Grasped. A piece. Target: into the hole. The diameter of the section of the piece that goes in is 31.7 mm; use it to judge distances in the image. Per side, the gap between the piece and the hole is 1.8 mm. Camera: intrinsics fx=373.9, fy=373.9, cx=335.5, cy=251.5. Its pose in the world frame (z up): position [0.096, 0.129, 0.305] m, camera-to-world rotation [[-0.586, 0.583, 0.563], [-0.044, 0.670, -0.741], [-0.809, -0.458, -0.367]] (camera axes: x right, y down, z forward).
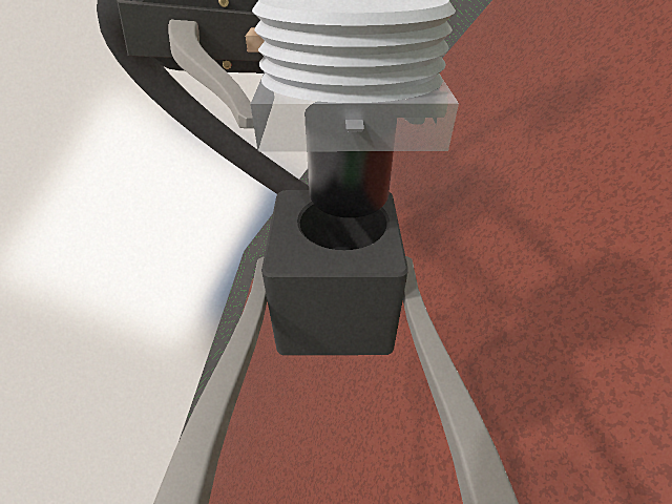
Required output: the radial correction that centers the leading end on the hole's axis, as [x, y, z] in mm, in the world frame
[1.1, 5.8, 1.5]
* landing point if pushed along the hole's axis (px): (348, 211)
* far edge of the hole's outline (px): (344, 195)
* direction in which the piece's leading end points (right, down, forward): [0.00, 0.74, 0.67]
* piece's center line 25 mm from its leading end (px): (350, 136)
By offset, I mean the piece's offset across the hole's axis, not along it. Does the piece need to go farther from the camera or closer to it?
Closer to the camera, by 5.8 mm.
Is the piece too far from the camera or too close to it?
Too far from the camera, by 5.8 mm.
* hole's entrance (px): (343, 219)
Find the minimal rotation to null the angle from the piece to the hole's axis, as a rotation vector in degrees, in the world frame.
[0, 0, 0]
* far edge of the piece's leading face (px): (349, 175)
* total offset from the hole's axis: 6.1 mm
